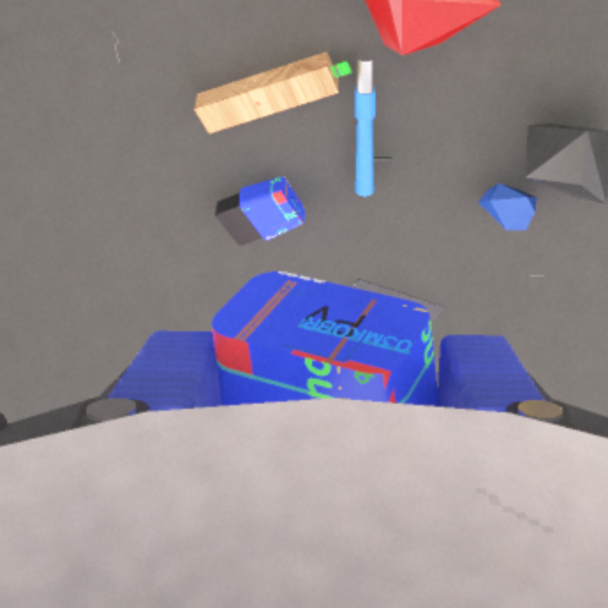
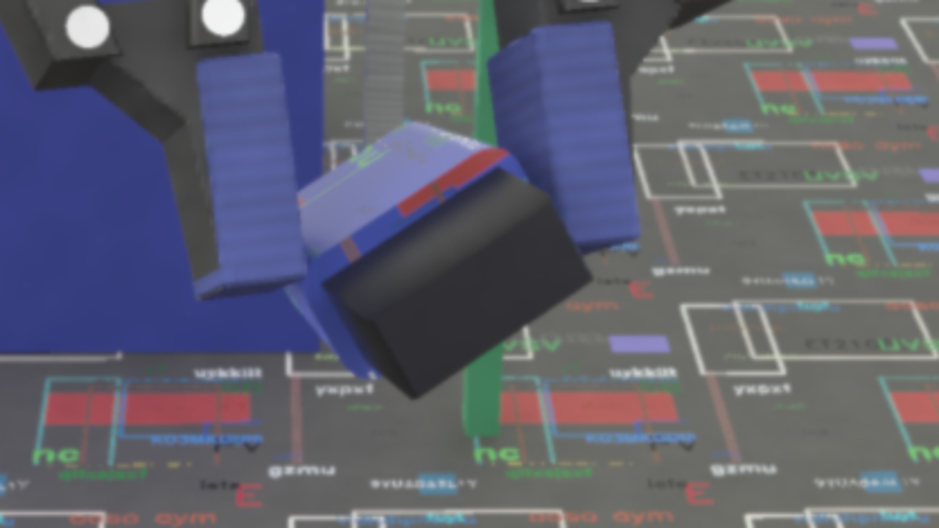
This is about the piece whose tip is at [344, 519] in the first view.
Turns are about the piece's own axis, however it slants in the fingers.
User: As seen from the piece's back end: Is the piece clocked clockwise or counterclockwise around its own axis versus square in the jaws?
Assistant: clockwise
